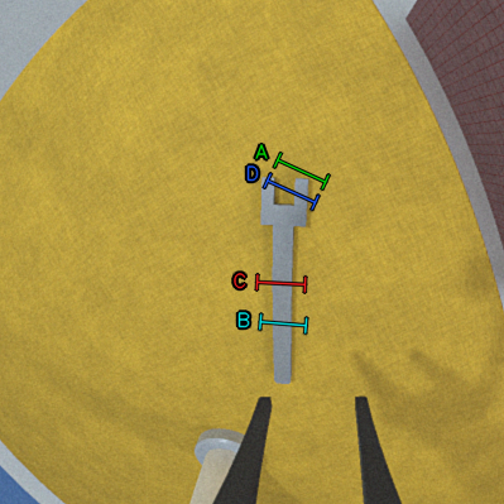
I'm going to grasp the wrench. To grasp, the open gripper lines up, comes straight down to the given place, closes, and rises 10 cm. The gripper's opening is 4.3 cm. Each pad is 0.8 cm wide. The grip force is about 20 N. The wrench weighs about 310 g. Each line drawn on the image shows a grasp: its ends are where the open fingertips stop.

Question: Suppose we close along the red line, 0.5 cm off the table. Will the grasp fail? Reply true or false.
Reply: false
